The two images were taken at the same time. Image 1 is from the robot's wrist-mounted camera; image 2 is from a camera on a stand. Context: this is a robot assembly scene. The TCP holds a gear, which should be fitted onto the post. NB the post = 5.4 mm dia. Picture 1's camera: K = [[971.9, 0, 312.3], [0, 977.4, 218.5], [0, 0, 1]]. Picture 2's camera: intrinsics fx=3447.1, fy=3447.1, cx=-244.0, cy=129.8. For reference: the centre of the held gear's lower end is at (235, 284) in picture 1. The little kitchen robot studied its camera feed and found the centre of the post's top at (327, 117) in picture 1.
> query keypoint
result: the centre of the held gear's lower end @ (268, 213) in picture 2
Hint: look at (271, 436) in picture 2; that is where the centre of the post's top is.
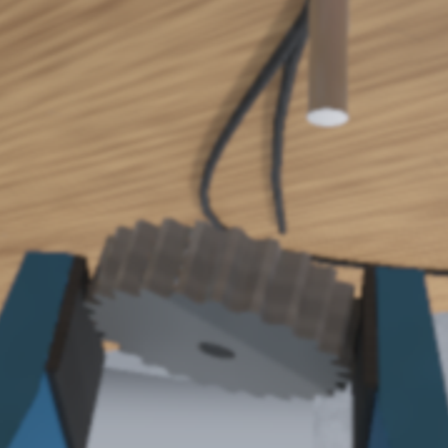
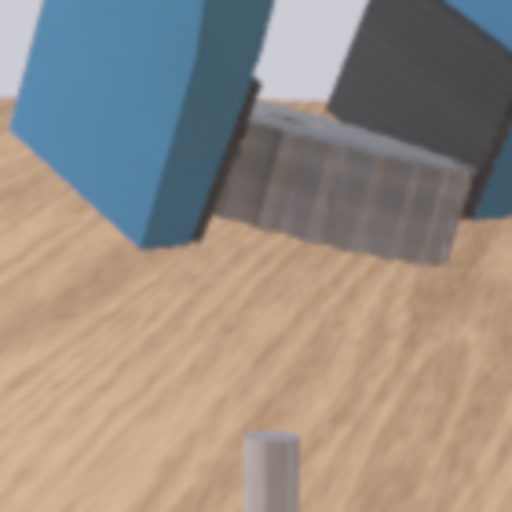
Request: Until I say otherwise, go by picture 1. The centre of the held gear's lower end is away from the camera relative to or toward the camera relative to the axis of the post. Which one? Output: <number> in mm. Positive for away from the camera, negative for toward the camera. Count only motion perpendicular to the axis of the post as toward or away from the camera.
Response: 13
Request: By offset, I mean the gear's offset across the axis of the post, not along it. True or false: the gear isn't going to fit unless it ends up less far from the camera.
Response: True
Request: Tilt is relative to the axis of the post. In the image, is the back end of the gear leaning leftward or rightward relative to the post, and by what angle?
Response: Leftward, 12.3°
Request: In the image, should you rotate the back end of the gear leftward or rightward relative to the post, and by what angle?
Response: Rightward, 12.3°
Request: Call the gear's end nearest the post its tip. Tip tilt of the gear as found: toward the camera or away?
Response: As found, the tip is tilted 9.7° away from the camera.
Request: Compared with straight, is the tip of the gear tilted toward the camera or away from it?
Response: The tip is tilted 9.7° away from the camera.
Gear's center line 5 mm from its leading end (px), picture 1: (225, 317)
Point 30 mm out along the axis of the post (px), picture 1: (323, 345)
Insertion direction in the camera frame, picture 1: [0.02, -0.96, 0.28]
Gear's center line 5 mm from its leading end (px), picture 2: (281, 166)
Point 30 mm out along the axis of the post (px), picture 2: (271, 130)
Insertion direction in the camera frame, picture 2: [0.01, 1.00, 0.10]
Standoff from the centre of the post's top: 20 mm
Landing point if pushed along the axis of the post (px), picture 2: (268, 404)
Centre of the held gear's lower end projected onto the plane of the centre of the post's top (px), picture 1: (240, 150)
